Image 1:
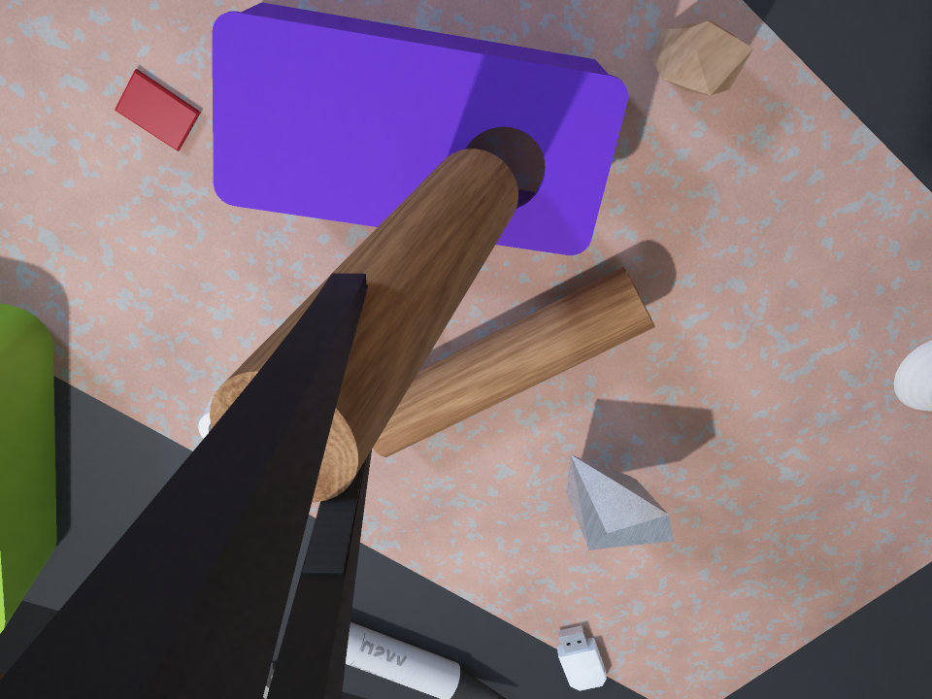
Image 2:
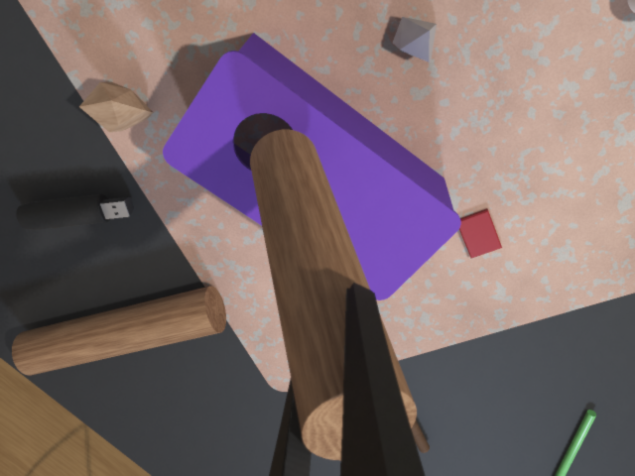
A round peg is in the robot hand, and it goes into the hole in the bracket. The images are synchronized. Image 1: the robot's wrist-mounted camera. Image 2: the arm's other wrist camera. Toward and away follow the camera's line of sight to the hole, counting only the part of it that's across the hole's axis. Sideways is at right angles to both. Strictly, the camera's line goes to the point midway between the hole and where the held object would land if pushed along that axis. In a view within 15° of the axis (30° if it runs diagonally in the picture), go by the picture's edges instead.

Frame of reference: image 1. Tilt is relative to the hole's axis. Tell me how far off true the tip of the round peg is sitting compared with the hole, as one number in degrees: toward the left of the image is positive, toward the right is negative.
-16°
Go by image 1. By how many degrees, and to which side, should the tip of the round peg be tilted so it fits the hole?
16° to the left
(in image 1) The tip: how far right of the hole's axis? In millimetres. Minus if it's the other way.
-8
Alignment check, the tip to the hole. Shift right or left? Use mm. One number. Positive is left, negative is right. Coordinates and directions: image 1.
-8
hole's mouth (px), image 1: [502, 170]
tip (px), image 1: [475, 192]
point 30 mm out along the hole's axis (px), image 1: [508, 206]
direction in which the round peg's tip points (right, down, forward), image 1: [0.27, -0.50, 0.82]
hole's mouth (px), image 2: [265, 144]
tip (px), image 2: [284, 160]
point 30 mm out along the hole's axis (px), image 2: [251, 178]
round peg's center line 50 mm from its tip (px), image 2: [308, 245]
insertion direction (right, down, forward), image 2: [0.06, -0.51, 0.86]
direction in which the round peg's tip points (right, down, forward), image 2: [-0.19, -0.59, 0.78]
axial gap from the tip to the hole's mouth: 11 mm
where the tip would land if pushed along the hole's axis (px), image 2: [287, 148]
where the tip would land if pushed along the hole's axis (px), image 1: [474, 179]
